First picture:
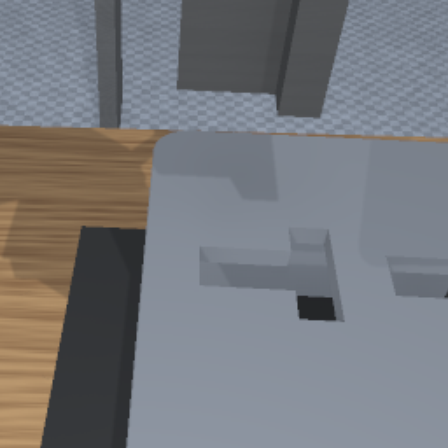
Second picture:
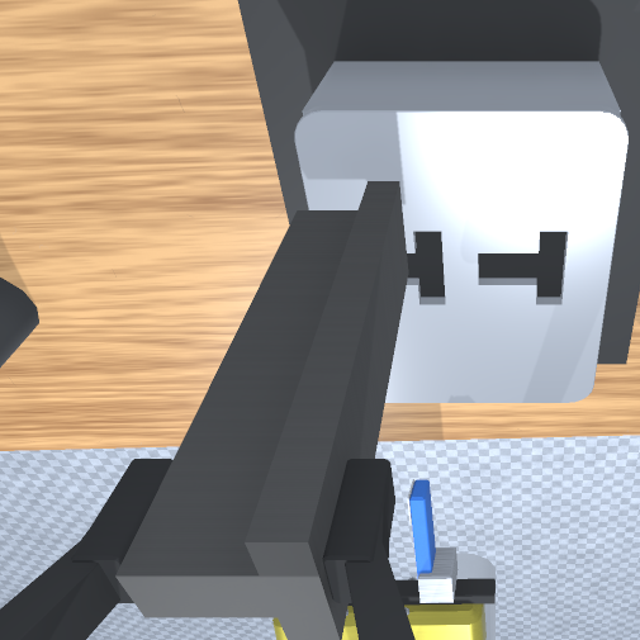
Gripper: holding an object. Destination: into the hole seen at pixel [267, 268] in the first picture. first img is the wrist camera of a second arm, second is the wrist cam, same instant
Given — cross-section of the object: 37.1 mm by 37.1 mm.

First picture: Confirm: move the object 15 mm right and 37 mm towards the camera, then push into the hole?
Yes. It's already straight, so go ahead.
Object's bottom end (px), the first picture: (245, 78)
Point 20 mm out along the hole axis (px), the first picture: (281, 208)
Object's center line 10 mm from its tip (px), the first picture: (250, 39)
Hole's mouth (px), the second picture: (400, 269)
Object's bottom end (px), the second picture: (352, 229)
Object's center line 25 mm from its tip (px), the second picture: (340, 267)
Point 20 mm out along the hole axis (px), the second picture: (394, 296)
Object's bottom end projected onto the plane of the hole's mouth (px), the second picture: (366, 188)
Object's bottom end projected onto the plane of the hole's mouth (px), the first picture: (230, 184)
